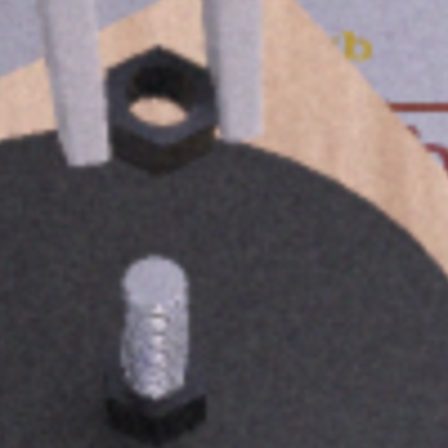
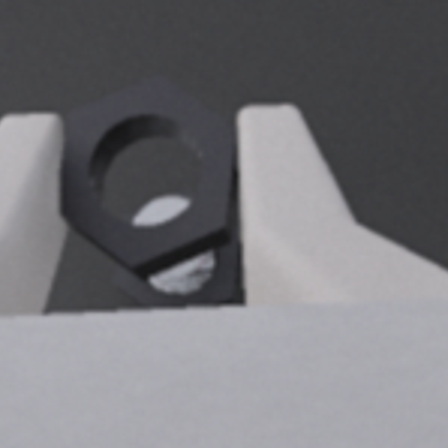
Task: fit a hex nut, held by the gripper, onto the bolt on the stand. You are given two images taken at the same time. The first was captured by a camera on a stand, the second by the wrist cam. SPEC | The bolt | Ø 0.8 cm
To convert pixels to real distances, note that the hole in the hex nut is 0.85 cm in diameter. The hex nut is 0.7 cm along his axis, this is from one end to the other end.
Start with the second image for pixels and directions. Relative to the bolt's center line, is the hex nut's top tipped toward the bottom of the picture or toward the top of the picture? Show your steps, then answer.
Lower end at (156, 189)
10 mm back along its center line: (139, 158)
If it were straight, that would be at (150, 169)
The difference has a component of 10.9 px toward the top of the picture
At about 13.67 px/mm, that's 10.9 / 13.67 = 0.8 mm
Its top leans asin(0.8 / 10) = 5° that way, so its lower end points toward the bottom of the picture
Answer: up

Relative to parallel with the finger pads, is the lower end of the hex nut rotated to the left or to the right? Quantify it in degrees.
4° right
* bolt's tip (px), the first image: (155, 281)
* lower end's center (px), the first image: (155, 128)
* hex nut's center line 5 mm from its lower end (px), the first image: (159, 104)
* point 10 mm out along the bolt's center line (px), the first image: (155, 231)
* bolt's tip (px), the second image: (171, 235)
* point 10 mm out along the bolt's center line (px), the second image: (167, 222)
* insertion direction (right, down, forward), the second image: [-0.05, 0.23, 0.97]
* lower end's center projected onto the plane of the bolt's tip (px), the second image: (171, 234)
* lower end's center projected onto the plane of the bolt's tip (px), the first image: (155, 281)
